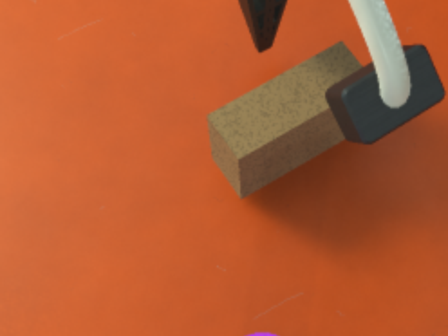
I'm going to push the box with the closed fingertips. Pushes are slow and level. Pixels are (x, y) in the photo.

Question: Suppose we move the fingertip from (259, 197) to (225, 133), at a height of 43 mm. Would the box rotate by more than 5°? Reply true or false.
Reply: true
